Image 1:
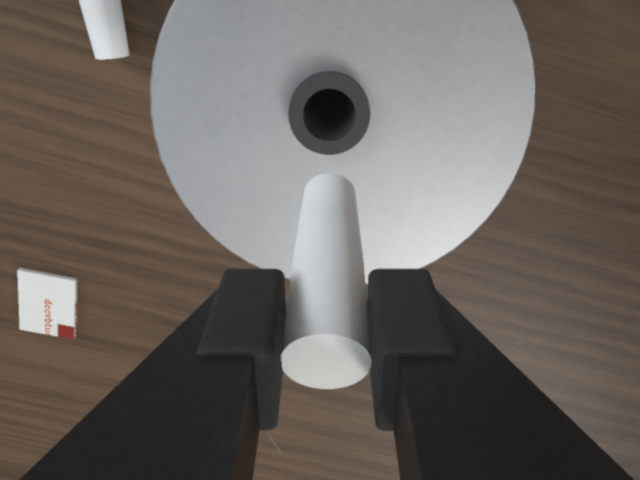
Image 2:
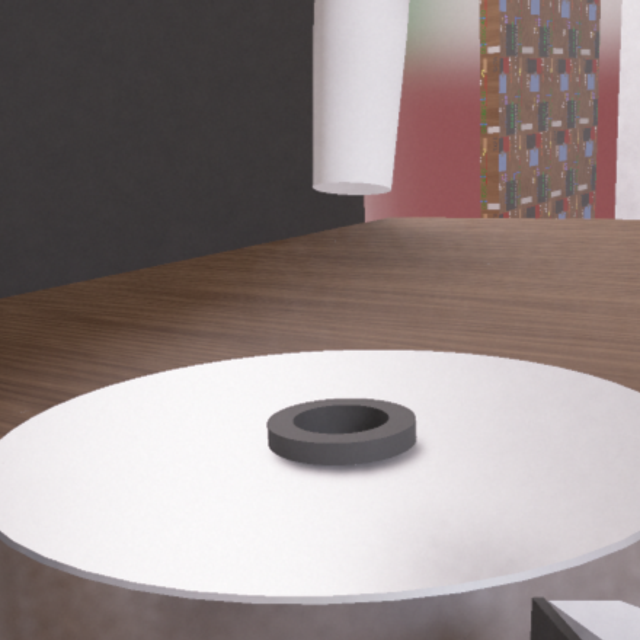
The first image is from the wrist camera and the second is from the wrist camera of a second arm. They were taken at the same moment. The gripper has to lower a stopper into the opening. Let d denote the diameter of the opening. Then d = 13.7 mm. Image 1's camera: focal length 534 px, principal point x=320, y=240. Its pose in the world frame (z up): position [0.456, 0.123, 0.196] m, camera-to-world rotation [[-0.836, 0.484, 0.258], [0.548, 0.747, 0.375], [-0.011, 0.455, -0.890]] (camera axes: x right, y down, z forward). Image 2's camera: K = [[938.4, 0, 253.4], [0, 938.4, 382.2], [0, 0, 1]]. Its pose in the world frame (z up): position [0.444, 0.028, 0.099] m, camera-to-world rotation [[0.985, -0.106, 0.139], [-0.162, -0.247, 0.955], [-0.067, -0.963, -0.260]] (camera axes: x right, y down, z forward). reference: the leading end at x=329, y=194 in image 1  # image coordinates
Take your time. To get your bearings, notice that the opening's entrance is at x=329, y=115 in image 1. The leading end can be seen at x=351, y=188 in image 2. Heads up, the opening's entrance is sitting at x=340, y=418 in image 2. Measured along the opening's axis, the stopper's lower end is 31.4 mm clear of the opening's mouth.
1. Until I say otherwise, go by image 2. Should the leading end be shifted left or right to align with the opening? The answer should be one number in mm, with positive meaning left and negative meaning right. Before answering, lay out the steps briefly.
Leading end at x=351, y=188, opening at x=340, y=418
Gap along the axis ≈ 31.4 mm
Pushed straight in, it lands at x=360, y=400
Its miss has a component of 20.4 px right
Scale that way ≈ 6.87 px/mm
Offset = 20.4 / 6.87 = 3.0 mm
Final answer: +3.0
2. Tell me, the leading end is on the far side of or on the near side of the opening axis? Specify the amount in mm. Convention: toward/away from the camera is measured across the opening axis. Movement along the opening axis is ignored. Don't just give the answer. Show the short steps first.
Image 2: leading end at x=351, y=188, opening at x=340, y=418
Image 1: leading end at x=329, y=194, opening at x=329, y=115
Let g be the gap along the axis, d the offset away from image 2's camera, and s the offset to the right in image 2
s ≈ 3.0 mm
In image 2 it looks 32.5 mm out along the axis: 0.95 g + 0.3 d = 32.5
In image 1 it looks 16.5 mm out along the axis: 0.24 g + 0.93 d + 0.29 s = 16.5
Solving: g = 31.5 mm, d = 8.7 mm
Final answer: Far side, 8.7 mm
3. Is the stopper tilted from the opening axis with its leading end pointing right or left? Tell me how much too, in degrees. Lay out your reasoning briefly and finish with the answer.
Leading end at x=351, y=188
20 mm back along its center line: x=359, y=45
If it were straight, that would be at x=346, y=39
The difference has a component of 13.7 px right
At about 7.27 px/mm, that's 13.7 / 7.27 = 1.9 mm
Its back end leans asin(1.9 / 20) = 5° that way, so its leading end points left
Final answer: Left, 5°
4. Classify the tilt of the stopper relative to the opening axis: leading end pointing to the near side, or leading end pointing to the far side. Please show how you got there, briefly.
If it were straight, the stopper would be seen about 86° from end-on
It's seen about 99° from end-on
Its back end leans 99 - 86 = 13° to the far side, so its leading end points to the near side
Final answer: Near side
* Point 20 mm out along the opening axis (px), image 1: x=329, y=137
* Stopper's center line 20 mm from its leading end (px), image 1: x=328, y=258
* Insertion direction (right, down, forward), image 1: [0.01, -0.46, 0.89]
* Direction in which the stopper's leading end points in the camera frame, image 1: [0.03, -0.66, 0.75]
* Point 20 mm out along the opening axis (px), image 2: x=334, y=279
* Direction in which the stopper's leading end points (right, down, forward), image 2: [-0.05, 1.00, 0.05]
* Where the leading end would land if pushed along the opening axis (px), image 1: x=329, y=149
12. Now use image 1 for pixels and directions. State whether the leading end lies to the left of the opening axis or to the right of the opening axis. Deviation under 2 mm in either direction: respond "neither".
neither
